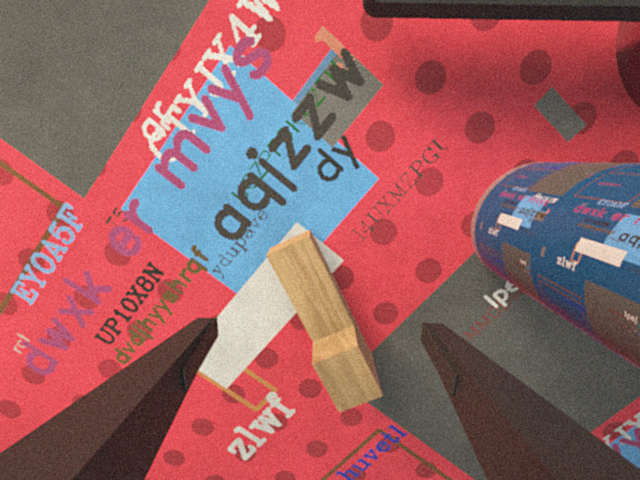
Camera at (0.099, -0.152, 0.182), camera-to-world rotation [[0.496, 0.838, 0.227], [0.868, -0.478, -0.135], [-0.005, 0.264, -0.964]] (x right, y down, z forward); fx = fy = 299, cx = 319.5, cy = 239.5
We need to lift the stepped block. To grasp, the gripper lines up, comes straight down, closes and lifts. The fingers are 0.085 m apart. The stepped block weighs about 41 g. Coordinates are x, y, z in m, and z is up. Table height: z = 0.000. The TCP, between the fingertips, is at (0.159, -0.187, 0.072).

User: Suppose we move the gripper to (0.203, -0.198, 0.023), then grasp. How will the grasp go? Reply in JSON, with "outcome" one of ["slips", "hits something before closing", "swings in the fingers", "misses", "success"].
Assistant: {"outcome": "success"}

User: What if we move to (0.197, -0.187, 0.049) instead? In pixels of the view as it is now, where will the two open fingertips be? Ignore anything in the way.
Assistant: (274, 359) and (437, 362)

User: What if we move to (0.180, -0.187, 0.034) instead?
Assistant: (262, 319) and (415, 322)

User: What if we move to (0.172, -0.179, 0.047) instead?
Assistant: (261, 313) and (430, 317)

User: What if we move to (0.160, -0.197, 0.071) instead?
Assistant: (200, 337) and (400, 341)
